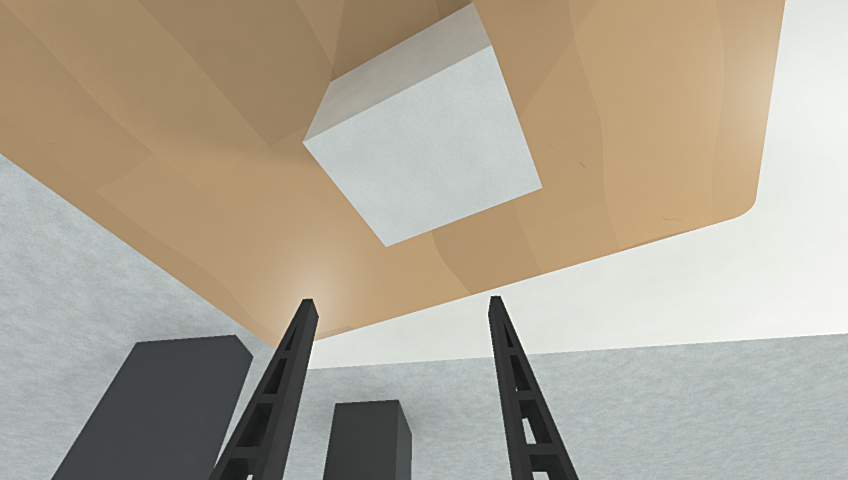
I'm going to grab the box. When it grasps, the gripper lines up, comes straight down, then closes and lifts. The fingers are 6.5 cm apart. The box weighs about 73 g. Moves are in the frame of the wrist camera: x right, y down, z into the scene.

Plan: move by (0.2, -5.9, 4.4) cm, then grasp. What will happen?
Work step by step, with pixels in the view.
Open fingertips: (346, 171) and (478, 169)
Their height above the table: 3.3 cm
Way in: a finger hits the box at (493, 205).
Answer: A finger hits the box on the way in.

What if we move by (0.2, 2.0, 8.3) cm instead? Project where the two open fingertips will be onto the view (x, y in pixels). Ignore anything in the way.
(358, 316) and (467, 314)

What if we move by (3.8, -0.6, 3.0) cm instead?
(419, 282) and (562, 279)

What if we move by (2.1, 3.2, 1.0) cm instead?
(375, 382) and (537, 380)

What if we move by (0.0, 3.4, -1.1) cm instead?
(307, 412) and (494, 409)

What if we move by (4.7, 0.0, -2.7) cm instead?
(444, 324) and (660, 320)

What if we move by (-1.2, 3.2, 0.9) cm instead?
(293, 383) and (456, 381)

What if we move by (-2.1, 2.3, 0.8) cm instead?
(268, 362) and (432, 359)

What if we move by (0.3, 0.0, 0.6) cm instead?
(328, 305) and (495, 302)
